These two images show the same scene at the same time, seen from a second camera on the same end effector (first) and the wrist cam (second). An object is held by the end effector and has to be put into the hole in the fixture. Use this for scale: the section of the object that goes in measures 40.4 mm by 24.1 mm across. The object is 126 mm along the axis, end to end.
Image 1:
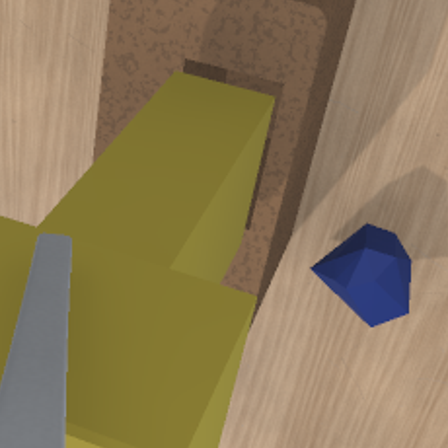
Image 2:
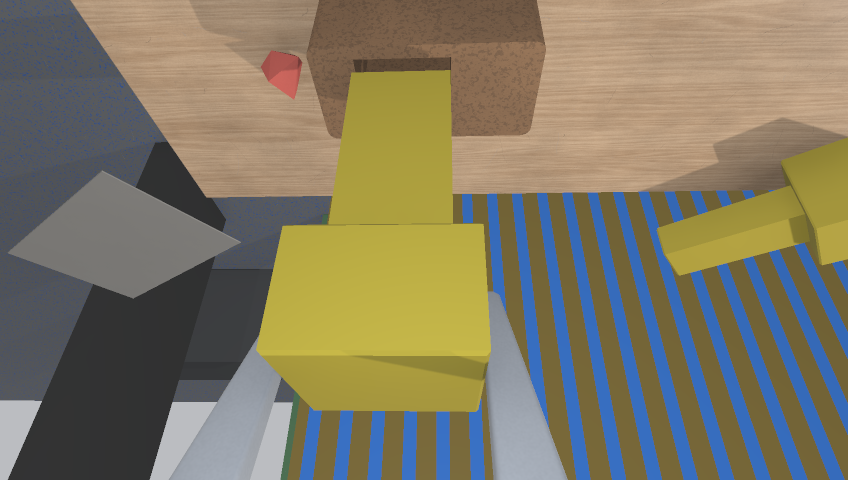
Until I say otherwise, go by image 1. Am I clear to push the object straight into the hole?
Yes. It's lined up and straight, so guide it straight in.
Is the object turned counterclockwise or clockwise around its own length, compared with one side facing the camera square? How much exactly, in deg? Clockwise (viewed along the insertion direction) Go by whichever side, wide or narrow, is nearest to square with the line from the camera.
Counterclockwise, 20°
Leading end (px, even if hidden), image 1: (211, 158)
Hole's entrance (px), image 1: (218, 147)
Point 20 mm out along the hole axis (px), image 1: (194, 183)
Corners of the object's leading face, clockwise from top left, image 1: (181, 74), (270, 98), (238, 236), (158, 212)
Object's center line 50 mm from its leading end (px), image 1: (141, 262)
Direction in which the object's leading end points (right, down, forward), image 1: [0.37, -0.54, 0.76]
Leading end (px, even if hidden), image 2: (403, 93)
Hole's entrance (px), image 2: (404, 82)
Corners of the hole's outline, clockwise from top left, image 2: (352, 59), (451, 57), (450, 103), (361, 105)
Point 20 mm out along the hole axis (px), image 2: (402, 114)
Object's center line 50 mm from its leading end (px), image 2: (397, 183)
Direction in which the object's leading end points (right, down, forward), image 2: [0.02, -0.84, 0.54]
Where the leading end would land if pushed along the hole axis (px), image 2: (403, 82)
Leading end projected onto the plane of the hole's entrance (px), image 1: (218, 147)
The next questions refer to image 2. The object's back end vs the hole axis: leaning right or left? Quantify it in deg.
0°
